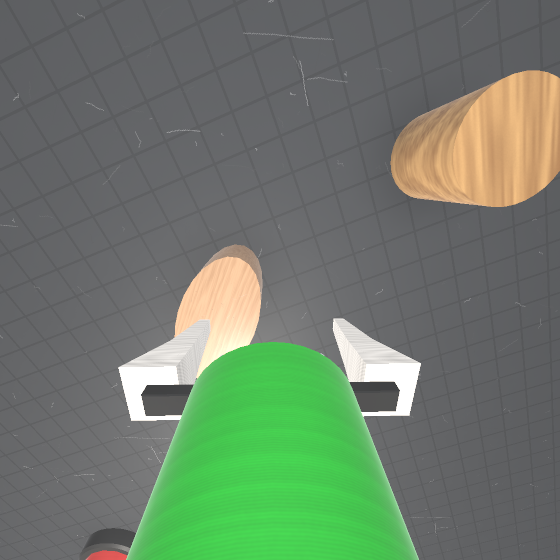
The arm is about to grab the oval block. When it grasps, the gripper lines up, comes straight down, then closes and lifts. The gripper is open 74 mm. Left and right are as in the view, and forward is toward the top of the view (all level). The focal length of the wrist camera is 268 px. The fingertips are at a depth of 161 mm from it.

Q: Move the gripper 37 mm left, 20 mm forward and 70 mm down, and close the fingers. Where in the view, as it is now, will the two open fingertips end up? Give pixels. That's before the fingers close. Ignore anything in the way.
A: [181, 261] and [271, 260]

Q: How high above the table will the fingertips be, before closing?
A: 31 mm

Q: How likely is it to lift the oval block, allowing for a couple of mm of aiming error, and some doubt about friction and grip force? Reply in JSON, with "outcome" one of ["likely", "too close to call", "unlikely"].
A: {"outcome": "unlikely"}
